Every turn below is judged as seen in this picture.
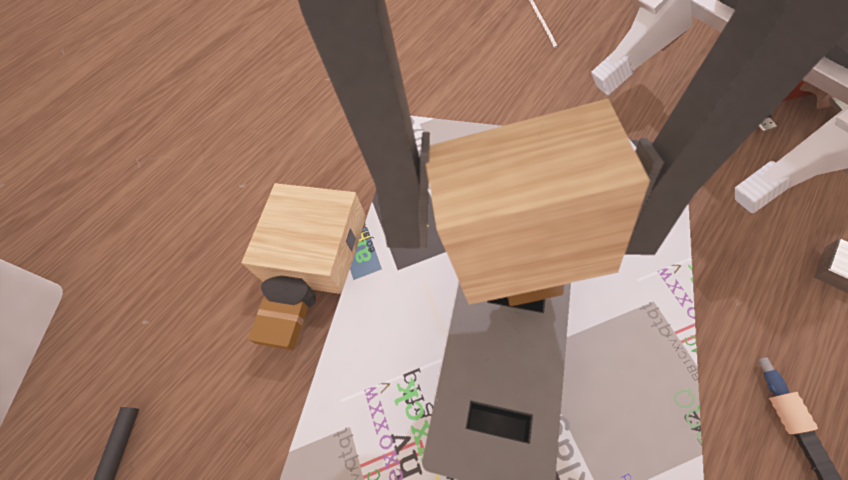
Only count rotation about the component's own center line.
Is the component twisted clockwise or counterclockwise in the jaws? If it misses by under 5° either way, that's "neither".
Counterclockwise

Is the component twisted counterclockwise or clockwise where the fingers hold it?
Counterclockwise
